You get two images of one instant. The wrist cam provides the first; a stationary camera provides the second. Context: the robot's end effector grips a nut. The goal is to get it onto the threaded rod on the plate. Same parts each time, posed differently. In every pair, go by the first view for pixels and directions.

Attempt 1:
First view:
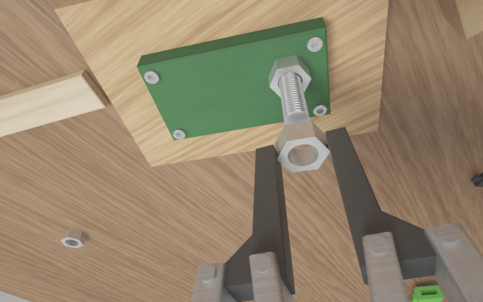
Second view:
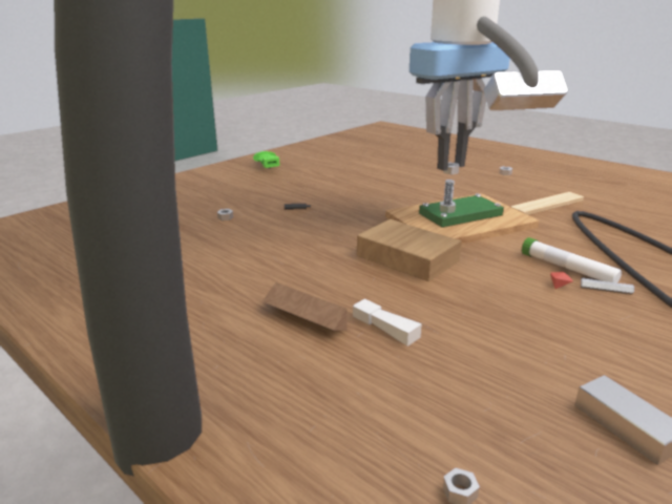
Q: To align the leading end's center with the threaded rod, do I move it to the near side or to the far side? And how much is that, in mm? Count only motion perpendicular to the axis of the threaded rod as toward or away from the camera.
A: 0.0 mm

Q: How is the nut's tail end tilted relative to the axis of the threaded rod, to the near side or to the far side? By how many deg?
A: 0°
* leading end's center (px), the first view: (300, 138)

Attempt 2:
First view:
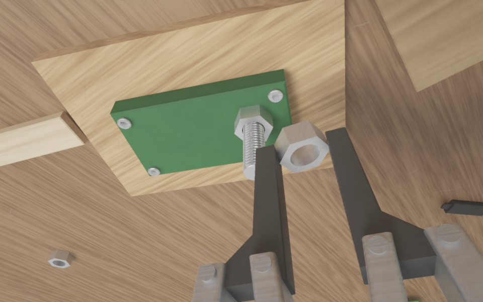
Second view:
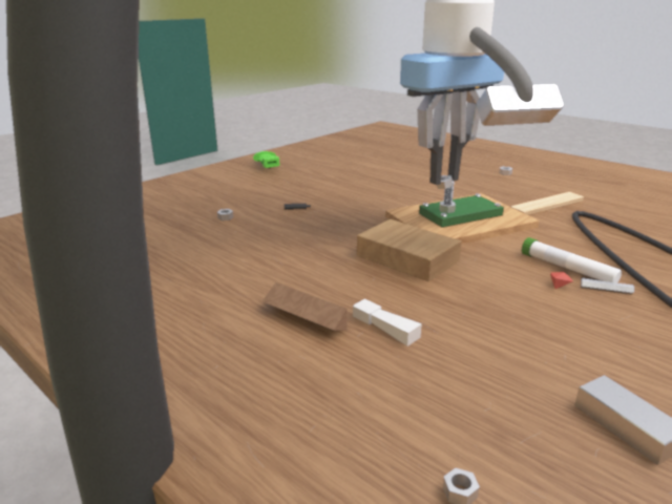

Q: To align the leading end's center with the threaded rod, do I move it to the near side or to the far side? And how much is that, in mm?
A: 18.9 mm to the far side

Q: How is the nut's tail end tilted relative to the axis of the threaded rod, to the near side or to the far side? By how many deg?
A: 4° to the far side
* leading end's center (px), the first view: (297, 138)

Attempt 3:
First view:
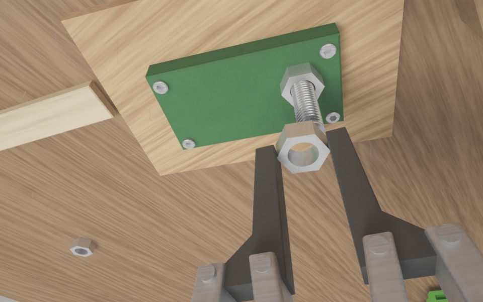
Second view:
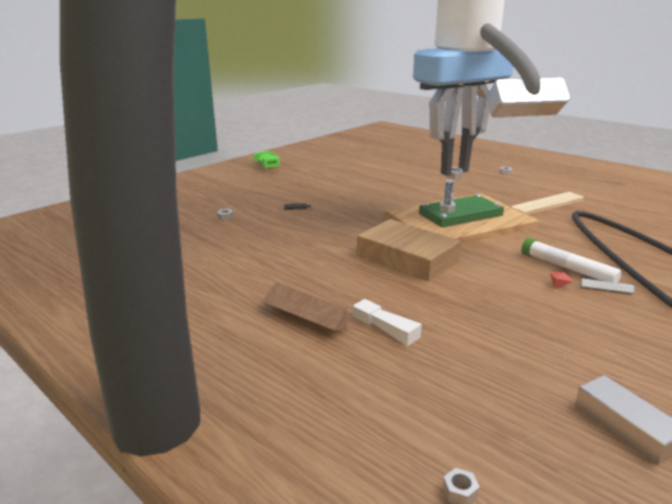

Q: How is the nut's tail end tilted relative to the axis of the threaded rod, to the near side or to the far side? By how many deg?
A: 7° to the near side
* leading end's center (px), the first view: (300, 139)

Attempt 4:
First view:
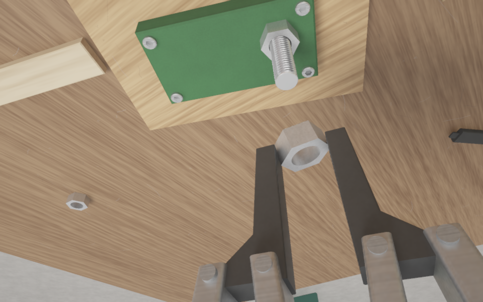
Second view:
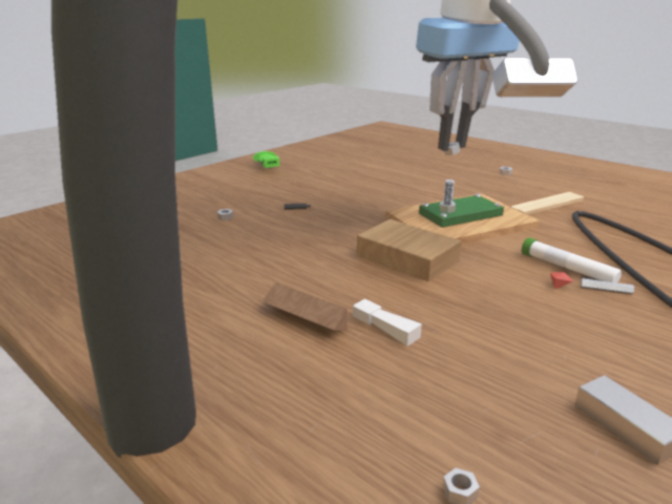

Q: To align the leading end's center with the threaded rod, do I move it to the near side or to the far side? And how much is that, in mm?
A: 0.0 mm

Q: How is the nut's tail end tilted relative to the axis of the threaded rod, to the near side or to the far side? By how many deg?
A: 6° to the far side
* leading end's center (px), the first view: (296, 137)

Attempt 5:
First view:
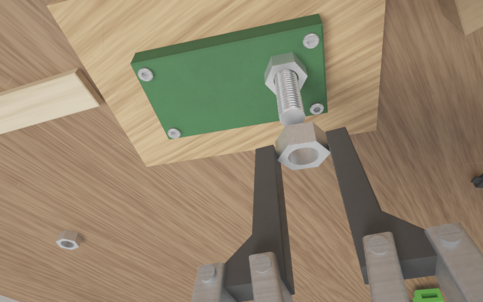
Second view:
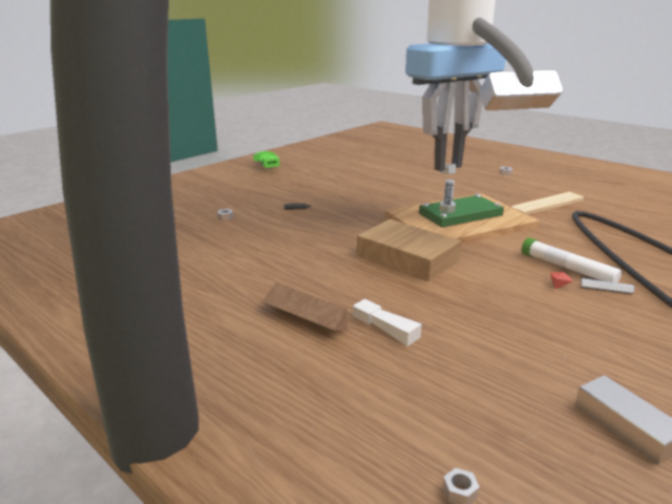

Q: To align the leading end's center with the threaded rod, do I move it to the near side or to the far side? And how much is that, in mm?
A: 2.1 mm to the near side

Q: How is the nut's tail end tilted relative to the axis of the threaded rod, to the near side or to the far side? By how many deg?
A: 11° to the far side
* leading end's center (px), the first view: (300, 137)
